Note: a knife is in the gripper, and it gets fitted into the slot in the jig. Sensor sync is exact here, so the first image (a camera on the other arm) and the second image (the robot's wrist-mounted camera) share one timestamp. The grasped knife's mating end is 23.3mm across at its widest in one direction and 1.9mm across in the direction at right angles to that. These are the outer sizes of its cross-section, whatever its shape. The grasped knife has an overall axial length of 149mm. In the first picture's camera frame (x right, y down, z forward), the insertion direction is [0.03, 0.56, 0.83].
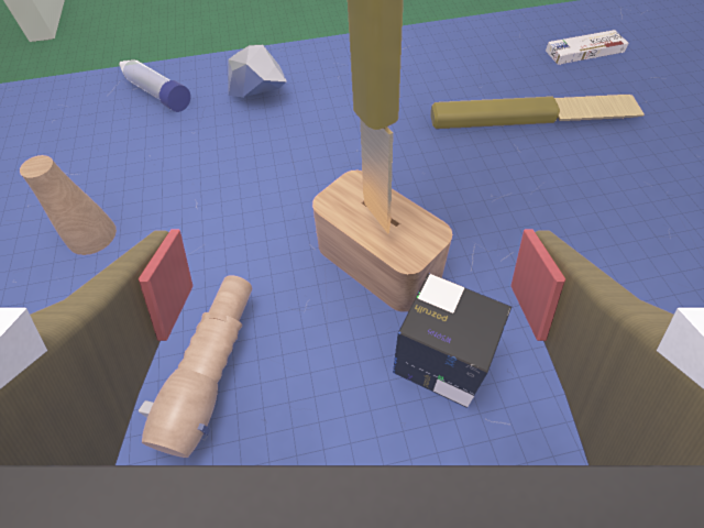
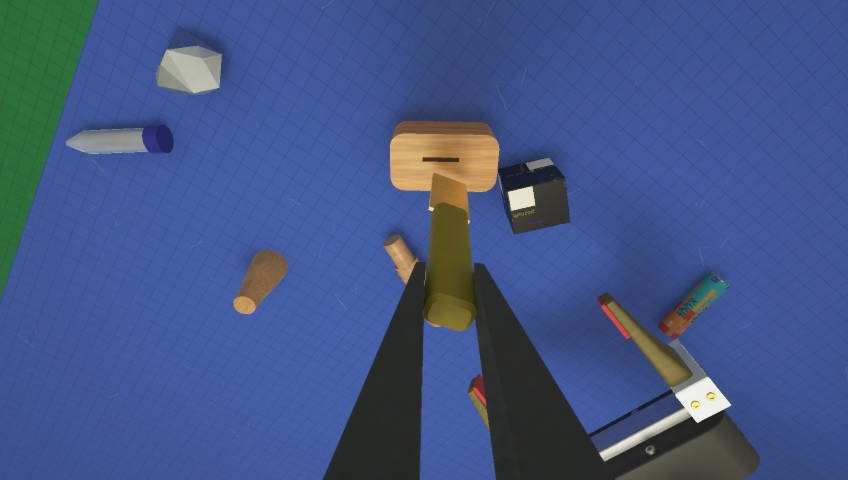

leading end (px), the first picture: [376, 218]
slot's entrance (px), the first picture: [380, 212]
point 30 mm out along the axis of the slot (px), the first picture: [382, 171]
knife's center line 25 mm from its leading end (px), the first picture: [376, 181]
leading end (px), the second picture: [449, 178]
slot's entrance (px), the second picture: [440, 159]
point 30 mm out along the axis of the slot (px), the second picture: [441, 174]
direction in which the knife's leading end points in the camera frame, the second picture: [0.05, -0.45, 0.89]
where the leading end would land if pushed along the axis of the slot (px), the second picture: [448, 174]
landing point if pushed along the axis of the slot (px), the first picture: [376, 229]
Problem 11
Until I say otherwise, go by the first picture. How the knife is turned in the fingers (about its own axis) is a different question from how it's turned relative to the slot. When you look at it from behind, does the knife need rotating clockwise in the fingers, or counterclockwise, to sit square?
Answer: counterclockwise
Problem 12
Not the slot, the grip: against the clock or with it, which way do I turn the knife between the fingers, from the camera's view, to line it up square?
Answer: against
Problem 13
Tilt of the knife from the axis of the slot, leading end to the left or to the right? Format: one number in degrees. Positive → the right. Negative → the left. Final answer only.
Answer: 1
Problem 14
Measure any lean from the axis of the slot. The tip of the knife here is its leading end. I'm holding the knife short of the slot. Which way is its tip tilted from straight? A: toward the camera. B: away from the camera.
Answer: A
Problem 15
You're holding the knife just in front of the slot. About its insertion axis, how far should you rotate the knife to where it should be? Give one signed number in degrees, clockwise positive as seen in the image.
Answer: -19°
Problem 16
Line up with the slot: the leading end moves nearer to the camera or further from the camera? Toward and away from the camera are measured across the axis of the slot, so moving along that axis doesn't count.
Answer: further
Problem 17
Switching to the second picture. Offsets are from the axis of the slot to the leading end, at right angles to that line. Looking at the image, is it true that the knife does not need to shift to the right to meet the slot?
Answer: Yes
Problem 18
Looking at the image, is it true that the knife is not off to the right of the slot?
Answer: No
